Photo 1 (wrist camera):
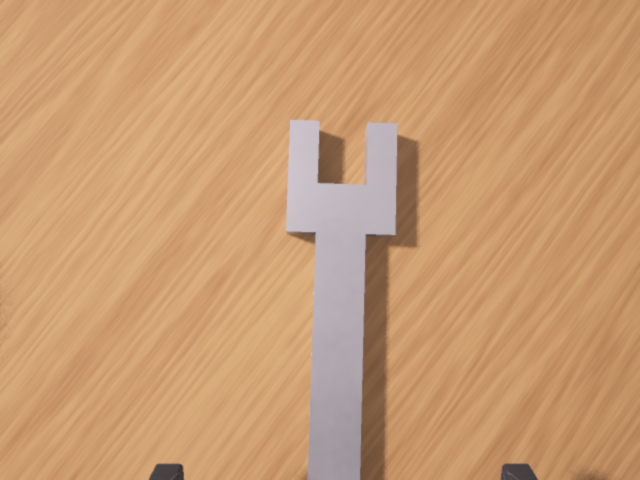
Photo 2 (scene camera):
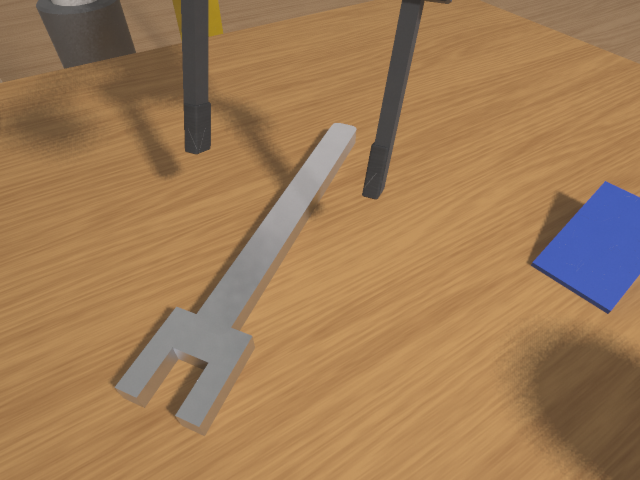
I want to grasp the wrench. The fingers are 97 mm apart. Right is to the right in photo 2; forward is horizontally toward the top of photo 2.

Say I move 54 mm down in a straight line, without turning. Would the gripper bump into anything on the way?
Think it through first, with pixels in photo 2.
Path of the gripper's tip: (280, 170) to (285, 237)
Height above the table: 44 mm to -10 mm
After 43 mm, a finger hits the table at (221, 201).
Answer: Yes.
